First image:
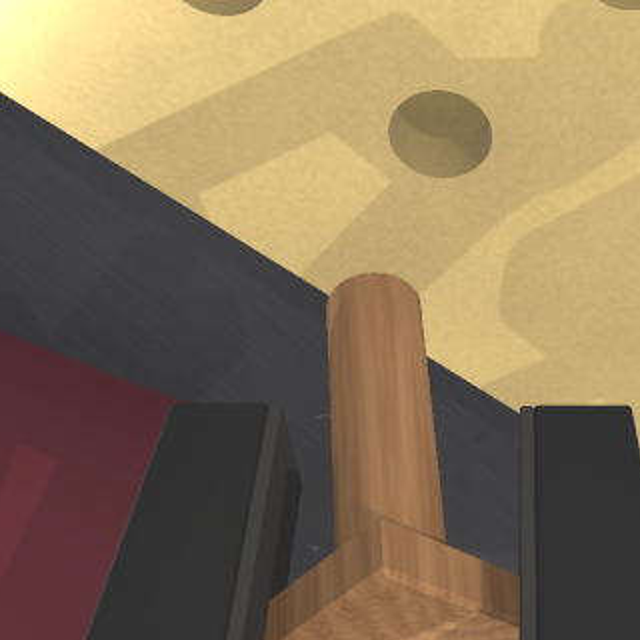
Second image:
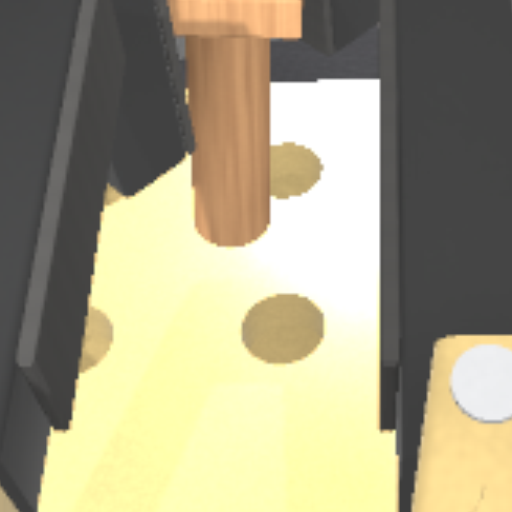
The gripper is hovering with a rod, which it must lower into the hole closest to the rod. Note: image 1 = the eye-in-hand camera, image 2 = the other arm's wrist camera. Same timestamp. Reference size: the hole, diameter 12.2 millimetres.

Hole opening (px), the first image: [440, 135]
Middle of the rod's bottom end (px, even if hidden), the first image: [373, 303]
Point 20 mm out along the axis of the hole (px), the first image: [432, 252]
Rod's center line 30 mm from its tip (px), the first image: [391, 549]
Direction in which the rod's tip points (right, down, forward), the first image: [-0.13, -0.79, 0.59]
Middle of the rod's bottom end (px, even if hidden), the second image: [232, 223]
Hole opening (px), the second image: [283, 328]
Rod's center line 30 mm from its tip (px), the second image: [227, 27]
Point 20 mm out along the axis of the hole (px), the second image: [271, 238]
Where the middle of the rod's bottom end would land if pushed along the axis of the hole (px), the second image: [253, 352]
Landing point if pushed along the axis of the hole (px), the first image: [392, 134]
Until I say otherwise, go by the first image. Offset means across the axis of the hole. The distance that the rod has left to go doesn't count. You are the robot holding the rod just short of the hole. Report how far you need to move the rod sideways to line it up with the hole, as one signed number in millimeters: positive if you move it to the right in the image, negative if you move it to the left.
+6 mm
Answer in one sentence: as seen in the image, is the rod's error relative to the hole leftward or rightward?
Its error is leftward.
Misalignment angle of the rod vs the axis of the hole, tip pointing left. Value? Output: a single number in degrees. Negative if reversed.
7
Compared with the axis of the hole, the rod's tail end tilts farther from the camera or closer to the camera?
Closer
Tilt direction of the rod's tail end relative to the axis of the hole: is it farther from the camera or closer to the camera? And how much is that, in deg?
Closer, 2 degrees
